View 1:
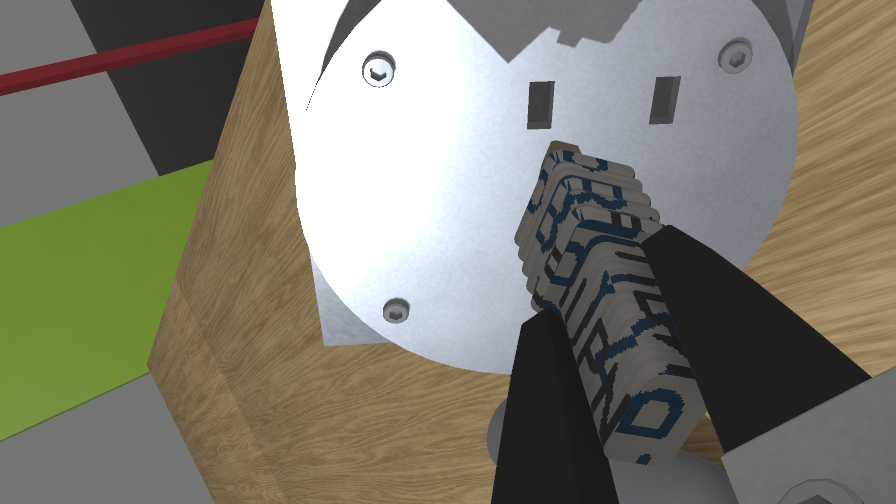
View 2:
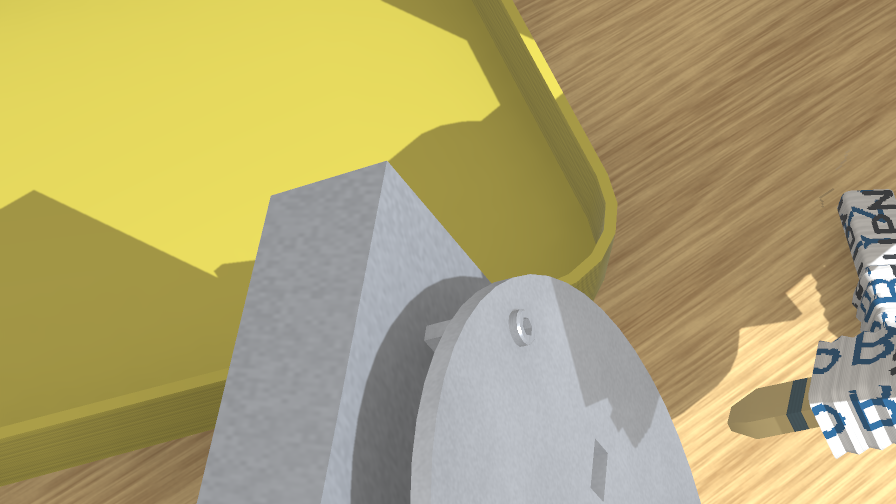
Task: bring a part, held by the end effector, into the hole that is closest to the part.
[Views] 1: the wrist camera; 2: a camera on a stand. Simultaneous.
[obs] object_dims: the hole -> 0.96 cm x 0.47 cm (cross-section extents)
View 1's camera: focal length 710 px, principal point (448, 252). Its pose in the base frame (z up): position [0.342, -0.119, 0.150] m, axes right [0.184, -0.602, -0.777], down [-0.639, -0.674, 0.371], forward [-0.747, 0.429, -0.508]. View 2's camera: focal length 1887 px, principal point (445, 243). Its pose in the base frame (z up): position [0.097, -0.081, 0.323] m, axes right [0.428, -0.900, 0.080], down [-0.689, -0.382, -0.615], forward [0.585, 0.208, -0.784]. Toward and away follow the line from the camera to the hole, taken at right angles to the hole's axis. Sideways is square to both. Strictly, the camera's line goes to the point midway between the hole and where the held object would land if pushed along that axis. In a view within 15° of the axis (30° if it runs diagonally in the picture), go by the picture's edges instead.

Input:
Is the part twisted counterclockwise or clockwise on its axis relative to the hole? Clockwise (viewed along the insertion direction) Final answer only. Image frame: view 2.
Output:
clockwise
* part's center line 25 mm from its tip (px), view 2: (882, 387)
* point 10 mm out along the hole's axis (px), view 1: (550, 128)
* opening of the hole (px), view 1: (540, 105)
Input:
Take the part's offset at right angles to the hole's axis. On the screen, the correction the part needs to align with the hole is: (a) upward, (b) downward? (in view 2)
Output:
(b) downward
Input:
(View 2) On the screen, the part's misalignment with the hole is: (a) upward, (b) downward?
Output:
(a) upward
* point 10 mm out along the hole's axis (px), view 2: (654, 459)
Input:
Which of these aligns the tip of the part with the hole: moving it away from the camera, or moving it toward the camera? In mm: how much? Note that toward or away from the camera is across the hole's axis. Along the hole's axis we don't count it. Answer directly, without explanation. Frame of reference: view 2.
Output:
away, 1 mm
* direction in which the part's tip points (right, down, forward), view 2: [-0.85, 0.23, 0.46]
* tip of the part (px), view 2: (731, 418)
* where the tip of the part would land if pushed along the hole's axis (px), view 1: (526, 92)
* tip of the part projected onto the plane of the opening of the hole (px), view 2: (592, 447)
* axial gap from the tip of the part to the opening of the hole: 25 mm
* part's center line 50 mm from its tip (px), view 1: (644, 385)
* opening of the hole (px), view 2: (599, 470)
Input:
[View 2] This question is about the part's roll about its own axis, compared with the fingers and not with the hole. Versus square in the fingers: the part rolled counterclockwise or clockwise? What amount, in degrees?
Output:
counterclockwise, 30°
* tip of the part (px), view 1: (551, 153)
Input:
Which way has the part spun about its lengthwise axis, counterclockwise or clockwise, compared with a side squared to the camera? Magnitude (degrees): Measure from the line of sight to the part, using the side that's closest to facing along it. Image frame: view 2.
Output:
counterclockwise, 36°
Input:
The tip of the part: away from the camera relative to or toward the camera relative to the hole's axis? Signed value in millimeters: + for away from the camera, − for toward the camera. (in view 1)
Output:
-4
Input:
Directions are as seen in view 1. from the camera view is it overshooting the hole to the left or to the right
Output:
to the left
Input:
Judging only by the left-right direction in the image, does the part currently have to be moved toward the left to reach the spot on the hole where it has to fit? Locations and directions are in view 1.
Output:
No
